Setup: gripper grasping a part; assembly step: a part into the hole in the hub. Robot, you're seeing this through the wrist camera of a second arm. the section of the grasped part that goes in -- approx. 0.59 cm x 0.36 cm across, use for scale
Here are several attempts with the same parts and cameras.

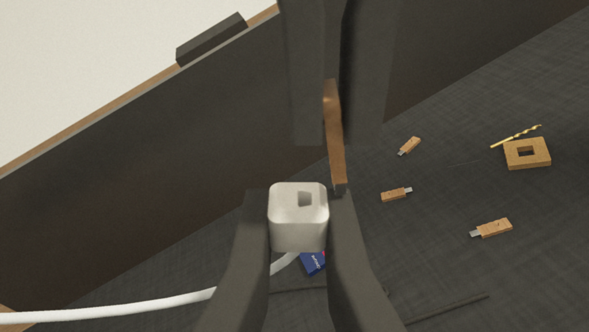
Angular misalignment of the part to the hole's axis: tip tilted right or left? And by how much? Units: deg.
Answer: 9 degrees right
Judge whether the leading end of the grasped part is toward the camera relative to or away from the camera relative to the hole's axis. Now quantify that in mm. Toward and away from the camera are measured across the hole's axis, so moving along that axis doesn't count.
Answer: 4 mm away
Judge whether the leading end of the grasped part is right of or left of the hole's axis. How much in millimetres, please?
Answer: 10 mm right
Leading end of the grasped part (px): [340, 189]
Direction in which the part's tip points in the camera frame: [0.16, 0.75, 0.65]

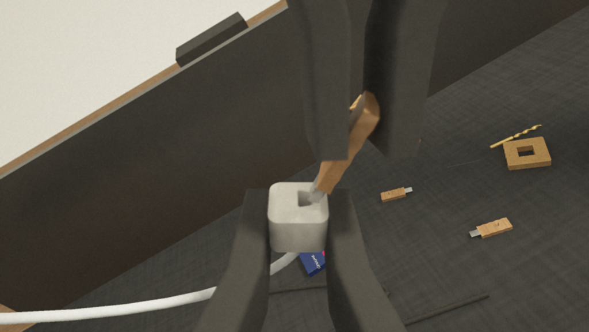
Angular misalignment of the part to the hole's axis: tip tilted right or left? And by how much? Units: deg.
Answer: 21 degrees left
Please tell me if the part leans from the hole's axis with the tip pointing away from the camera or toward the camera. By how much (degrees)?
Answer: 0 degrees
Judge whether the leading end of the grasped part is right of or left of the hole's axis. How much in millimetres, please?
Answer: 3 mm right
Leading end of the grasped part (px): [314, 196]
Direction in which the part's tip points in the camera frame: [-0.36, 0.69, 0.63]

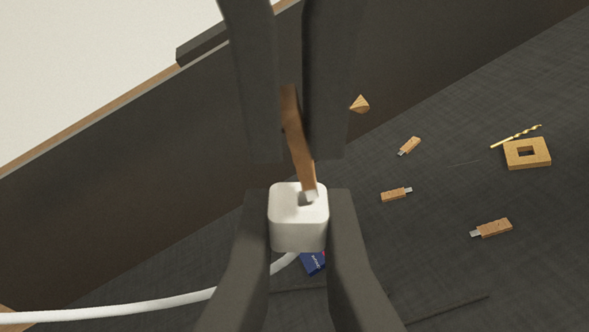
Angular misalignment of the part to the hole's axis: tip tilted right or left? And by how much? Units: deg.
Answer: 11 degrees right
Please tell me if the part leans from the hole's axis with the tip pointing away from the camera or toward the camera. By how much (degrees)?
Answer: 5 degrees away
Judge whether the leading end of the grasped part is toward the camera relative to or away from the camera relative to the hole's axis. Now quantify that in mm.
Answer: 0 mm
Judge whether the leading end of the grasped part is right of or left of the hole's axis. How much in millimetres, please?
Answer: 2 mm right
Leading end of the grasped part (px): [312, 193]
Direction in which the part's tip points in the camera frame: [0.20, 0.69, 0.70]
